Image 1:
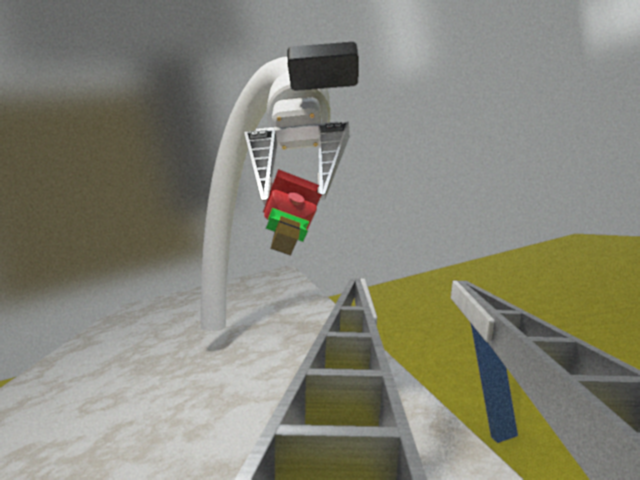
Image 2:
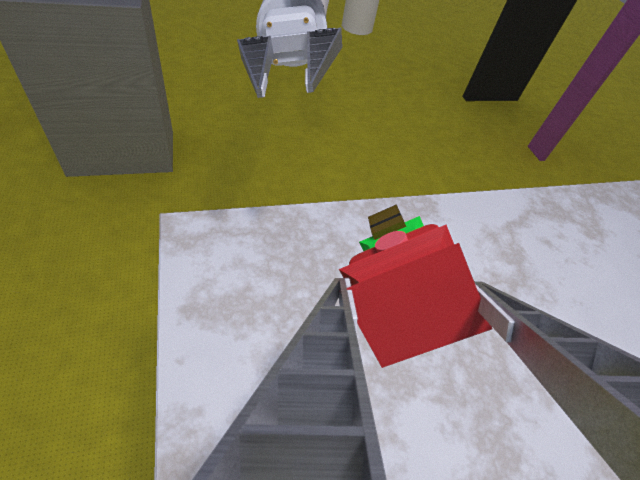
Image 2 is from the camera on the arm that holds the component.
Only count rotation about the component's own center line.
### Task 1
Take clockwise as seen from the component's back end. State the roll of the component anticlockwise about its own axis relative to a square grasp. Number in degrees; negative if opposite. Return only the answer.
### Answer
+28
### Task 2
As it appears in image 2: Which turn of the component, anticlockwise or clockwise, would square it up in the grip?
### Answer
Clockwise
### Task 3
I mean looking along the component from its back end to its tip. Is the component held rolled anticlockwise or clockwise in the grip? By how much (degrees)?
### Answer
28 degrees anticlockwise
